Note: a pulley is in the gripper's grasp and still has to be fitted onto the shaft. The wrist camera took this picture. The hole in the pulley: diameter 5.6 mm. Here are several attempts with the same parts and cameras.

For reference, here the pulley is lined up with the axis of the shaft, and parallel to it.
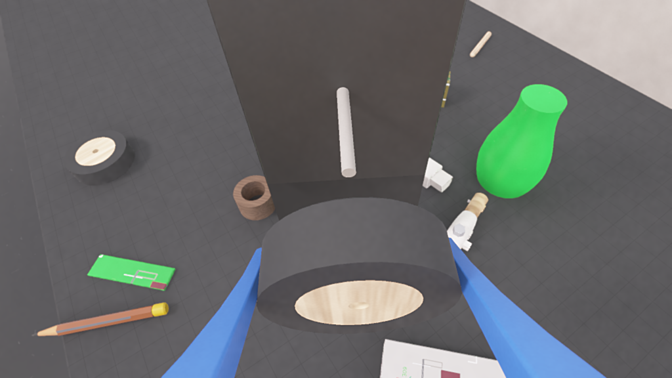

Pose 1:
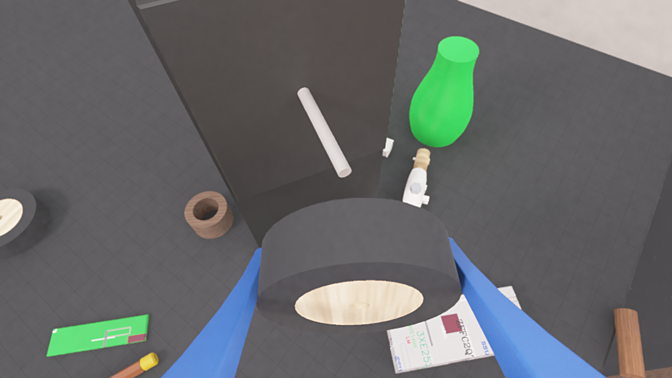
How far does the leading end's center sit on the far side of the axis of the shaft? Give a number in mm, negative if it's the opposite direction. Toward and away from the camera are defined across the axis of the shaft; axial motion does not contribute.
-5.2
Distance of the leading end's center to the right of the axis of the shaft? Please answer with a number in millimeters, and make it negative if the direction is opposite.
-7.9

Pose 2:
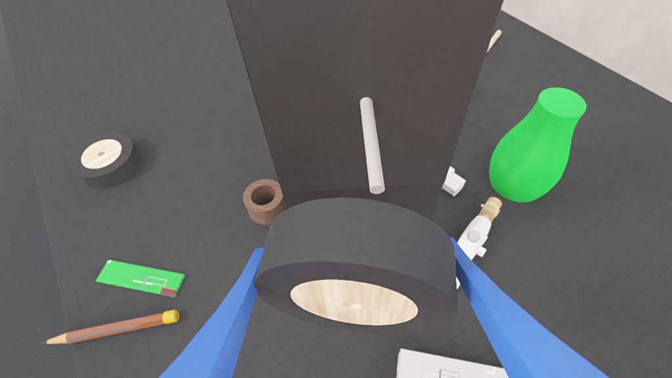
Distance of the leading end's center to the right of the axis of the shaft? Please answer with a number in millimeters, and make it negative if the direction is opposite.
-7.3

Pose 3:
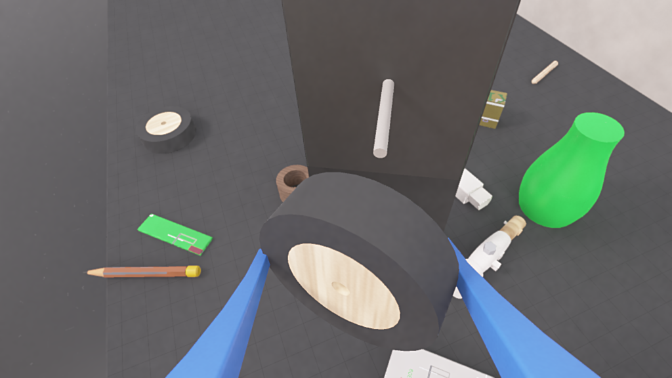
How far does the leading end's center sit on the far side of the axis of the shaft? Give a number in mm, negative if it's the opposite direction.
-1.2

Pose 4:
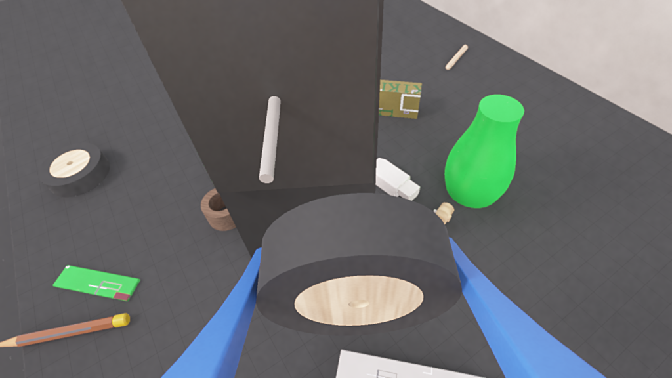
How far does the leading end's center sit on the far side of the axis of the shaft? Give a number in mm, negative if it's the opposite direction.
-4.0
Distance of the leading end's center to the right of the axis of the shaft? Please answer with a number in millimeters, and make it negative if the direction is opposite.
28.5
